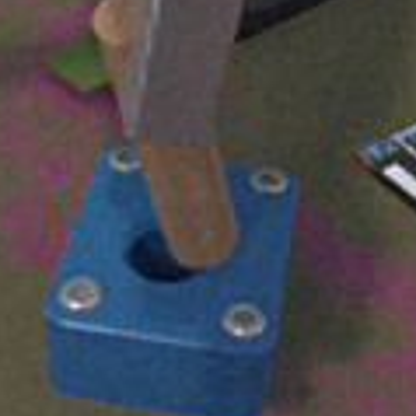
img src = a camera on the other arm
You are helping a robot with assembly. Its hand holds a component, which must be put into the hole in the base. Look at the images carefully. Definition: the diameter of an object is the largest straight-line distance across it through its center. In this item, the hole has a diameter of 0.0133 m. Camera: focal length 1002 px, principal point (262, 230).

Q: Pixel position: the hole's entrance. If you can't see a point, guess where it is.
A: (167, 249)
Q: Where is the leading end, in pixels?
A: (203, 238)
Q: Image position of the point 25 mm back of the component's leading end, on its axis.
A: (174, 141)
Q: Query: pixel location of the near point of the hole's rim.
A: (164, 277)
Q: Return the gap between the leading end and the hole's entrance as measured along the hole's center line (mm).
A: 2
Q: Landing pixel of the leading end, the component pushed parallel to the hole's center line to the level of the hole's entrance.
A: (202, 247)
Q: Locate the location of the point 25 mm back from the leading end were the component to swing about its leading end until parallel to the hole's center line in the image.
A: (214, 121)
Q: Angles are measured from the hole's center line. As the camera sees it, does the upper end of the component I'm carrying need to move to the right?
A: Yes
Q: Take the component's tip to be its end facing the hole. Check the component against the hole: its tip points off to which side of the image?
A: Right
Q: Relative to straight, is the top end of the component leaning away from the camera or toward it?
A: It leans 10.1 degrees toward the camera.
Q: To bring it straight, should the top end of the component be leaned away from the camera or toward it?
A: Lean it 10.1 degrees away from the camera.
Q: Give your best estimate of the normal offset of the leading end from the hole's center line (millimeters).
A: 6
